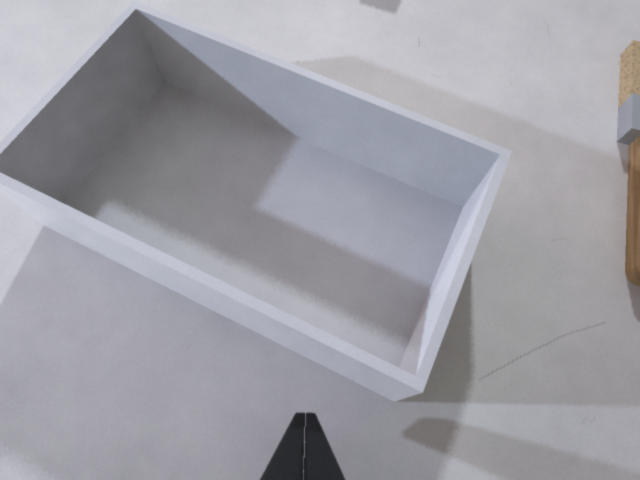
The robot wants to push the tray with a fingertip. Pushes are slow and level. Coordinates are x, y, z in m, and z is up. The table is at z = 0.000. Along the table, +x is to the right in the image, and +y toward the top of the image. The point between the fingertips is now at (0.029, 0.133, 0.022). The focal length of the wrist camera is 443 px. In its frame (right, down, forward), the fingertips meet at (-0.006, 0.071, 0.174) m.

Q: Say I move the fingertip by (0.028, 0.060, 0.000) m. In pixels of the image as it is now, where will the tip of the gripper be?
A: (369, 276)

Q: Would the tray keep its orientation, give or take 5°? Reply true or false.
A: false
